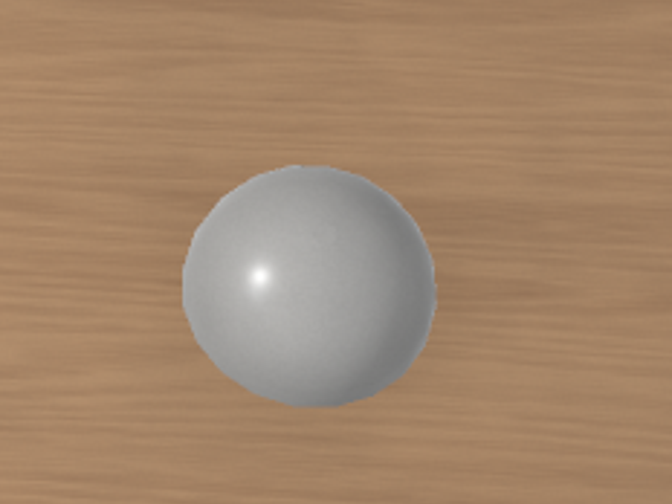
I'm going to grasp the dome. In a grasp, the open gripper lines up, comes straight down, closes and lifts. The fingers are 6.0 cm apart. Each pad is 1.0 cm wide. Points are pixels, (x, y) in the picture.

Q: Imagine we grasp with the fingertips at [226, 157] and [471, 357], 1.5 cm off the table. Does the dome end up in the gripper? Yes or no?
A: No
